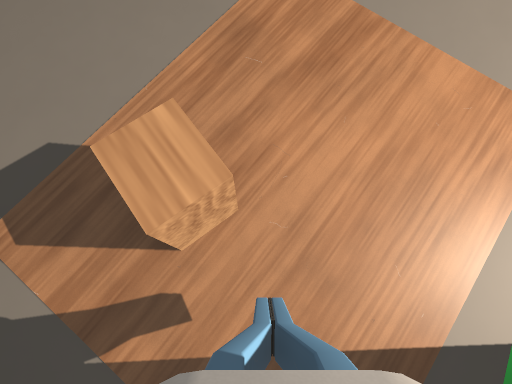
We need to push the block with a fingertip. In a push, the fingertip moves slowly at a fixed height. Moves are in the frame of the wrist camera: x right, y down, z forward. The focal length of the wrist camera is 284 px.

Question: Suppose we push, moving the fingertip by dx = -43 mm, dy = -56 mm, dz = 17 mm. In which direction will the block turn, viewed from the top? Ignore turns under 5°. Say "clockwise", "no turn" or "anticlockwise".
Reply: no turn
